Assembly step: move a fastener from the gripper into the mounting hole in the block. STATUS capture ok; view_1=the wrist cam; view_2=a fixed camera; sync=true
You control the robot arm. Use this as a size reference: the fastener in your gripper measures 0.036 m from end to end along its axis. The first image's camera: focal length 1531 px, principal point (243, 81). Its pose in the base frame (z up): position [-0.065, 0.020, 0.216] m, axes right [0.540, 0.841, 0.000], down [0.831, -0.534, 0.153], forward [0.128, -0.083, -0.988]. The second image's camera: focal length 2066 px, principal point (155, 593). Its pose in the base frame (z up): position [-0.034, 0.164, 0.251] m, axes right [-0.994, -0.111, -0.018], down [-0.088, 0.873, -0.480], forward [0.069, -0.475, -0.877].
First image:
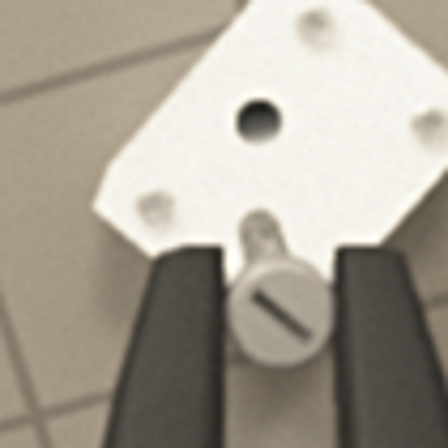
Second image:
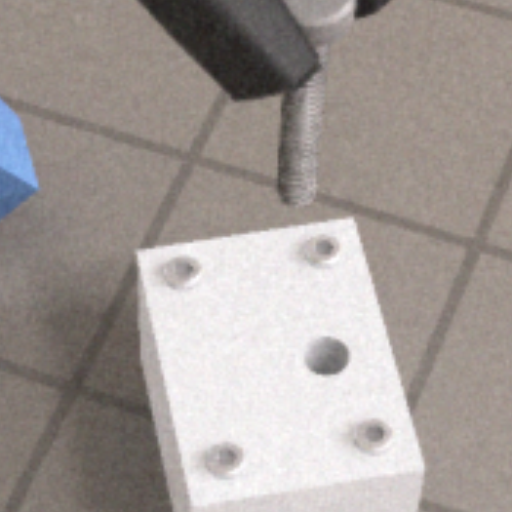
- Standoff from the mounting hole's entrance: 28 mm
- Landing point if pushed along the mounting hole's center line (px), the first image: (257, 174)
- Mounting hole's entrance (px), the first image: (258, 122)
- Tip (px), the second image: (295, 192)
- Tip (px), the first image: (259, 229)

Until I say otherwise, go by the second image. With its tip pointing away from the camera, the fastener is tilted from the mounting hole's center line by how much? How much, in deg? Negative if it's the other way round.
3
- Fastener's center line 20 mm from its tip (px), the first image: (270, 273)
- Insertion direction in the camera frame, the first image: [0.00, -0.15, 0.99]

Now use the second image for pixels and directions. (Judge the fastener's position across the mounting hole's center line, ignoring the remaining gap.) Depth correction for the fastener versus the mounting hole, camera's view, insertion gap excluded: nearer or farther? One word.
nearer

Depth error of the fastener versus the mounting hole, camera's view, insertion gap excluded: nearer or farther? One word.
farther
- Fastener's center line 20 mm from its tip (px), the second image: (304, 85)
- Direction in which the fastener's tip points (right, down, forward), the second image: [0.01, 0.43, 0.90]
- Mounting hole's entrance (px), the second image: (326, 355)
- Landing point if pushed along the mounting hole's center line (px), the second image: (287, 329)
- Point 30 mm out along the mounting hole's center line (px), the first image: (261, 172)
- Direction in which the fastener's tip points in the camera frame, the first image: [-0.04, -0.11, 0.99]

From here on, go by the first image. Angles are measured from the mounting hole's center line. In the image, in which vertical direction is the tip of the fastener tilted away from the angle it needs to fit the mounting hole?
Down

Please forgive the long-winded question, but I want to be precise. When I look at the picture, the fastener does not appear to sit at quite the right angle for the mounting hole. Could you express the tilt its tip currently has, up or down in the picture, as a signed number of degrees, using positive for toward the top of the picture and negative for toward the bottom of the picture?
-2°
